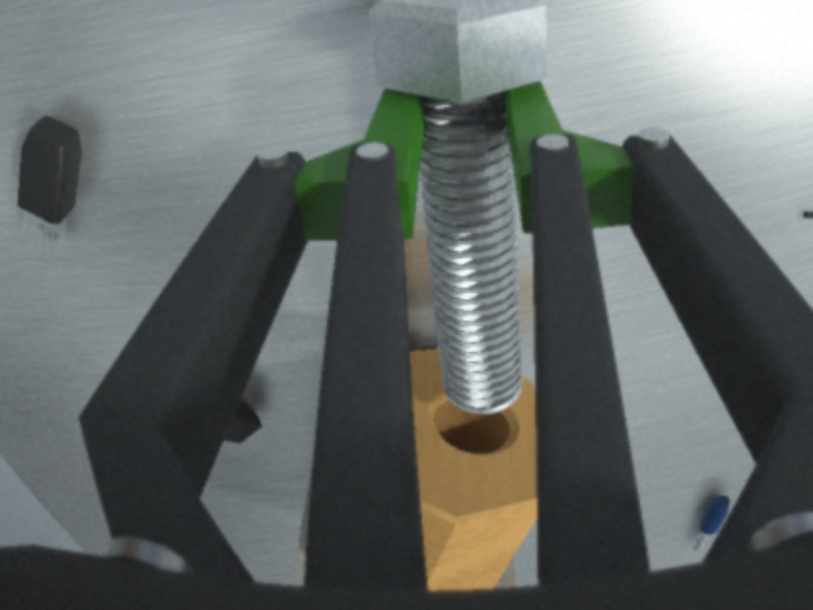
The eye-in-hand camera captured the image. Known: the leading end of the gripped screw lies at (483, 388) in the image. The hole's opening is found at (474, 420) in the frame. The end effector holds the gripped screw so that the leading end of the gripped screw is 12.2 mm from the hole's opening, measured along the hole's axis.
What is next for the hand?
Tilt the gripped screw's rear end 17° right and 5° to the far side, pivoting on its tip. Move the gripped screw 0.9 mm right and 0.6 mm to the near side. Then push it straight in.
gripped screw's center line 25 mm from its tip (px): (477, 316)
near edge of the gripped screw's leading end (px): (474, 413)
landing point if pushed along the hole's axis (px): (471, 417)
